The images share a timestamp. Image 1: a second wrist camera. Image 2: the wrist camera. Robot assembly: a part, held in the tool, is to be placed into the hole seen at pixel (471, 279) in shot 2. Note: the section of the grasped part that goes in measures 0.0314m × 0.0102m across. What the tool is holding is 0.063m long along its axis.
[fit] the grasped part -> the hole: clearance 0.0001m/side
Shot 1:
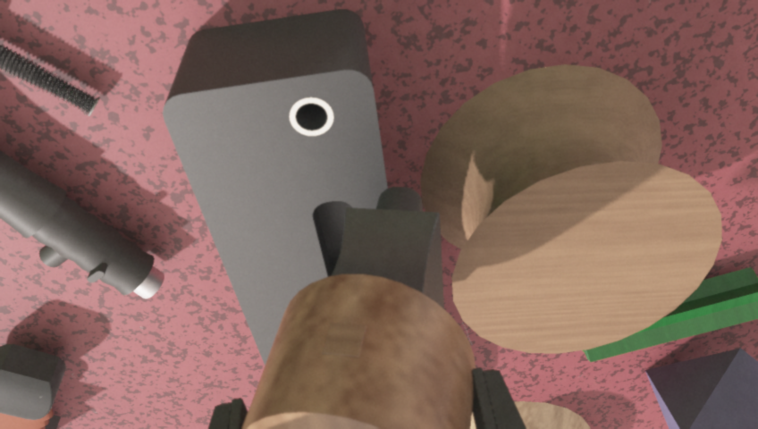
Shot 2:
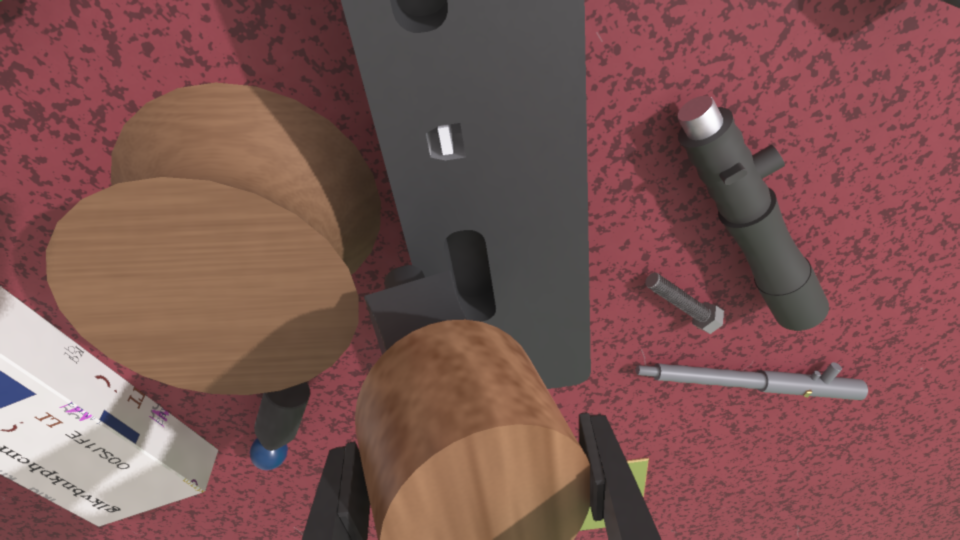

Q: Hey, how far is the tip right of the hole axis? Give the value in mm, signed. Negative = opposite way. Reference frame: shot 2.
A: -15.6

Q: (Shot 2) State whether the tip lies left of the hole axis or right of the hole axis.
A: left

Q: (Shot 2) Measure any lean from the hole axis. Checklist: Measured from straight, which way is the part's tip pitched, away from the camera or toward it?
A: The tip is pitched 5° away from the camera.

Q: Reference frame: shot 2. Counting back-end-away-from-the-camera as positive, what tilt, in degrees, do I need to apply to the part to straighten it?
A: 5 degrees

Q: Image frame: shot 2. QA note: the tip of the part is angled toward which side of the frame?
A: Left

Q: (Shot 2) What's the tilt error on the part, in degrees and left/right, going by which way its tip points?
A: 15° left

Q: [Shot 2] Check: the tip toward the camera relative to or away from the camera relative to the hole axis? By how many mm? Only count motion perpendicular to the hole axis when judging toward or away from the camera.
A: away, 8.0 mm

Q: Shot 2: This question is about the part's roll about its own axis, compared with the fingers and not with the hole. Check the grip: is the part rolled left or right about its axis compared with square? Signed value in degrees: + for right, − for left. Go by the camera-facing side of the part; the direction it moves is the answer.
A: 0

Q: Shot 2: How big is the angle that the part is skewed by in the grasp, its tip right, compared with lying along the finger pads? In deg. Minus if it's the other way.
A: -15
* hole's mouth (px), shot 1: (341, 248)
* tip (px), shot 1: (404, 232)
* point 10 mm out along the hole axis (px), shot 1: (342, 276)
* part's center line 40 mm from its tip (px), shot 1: (374, 374)
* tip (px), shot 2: (411, 311)
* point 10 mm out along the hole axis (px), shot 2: (473, 305)
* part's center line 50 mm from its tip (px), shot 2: (470, 466)
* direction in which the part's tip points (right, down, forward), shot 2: [-0.33, -0.54, 0.77]
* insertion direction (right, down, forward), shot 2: [-0.08, -0.63, 0.77]
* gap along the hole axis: 3.2 mm
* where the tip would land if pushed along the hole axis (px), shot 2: (412, 303)
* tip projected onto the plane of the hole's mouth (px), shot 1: (403, 223)

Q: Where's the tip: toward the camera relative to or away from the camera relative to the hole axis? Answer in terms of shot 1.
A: toward

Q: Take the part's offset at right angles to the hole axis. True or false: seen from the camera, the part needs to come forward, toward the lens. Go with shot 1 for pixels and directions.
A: False

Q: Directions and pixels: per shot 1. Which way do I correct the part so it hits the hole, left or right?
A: left

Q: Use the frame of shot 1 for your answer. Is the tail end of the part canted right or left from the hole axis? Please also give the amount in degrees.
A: left, 15°

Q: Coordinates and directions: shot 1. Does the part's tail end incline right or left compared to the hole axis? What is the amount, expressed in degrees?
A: left, 15°
